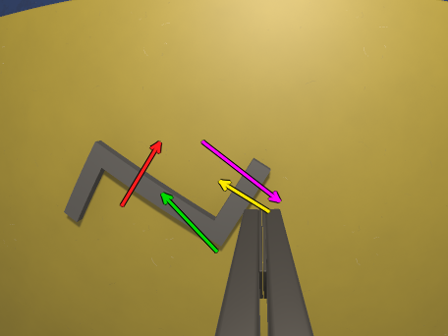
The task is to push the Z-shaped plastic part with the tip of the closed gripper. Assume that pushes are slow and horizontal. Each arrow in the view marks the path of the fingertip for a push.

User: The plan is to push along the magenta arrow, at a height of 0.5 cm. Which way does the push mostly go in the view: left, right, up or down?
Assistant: right

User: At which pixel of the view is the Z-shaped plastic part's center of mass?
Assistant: (157, 192)

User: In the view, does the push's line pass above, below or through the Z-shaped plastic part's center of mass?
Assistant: Above it

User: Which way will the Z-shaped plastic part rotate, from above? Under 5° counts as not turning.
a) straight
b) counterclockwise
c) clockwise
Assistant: c
